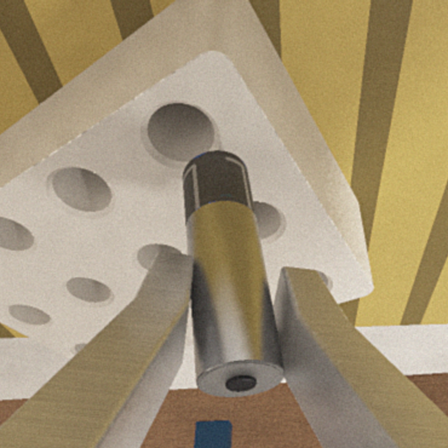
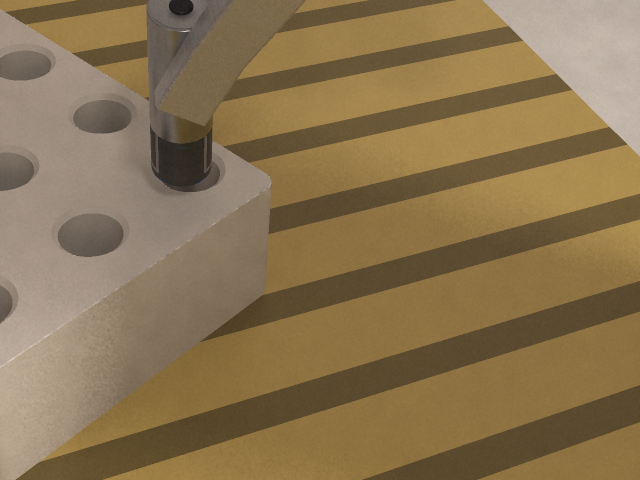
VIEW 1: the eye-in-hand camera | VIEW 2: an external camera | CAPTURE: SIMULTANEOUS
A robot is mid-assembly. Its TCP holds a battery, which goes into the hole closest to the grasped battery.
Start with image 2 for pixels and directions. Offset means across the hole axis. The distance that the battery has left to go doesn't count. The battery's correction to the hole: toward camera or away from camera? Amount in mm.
Away from camera, 12.8 mm.
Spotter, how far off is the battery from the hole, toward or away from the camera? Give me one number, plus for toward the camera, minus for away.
+12.8 mm
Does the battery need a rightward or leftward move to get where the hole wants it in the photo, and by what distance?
Rightward, 2.9 mm
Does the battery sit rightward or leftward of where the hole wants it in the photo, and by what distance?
Leftward, 2.9 mm
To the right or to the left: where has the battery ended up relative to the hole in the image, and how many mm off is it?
To the left, 2.9 mm
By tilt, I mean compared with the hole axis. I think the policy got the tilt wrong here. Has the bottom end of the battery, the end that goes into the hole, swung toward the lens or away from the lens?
away
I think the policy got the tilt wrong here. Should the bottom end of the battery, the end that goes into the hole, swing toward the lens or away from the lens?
toward
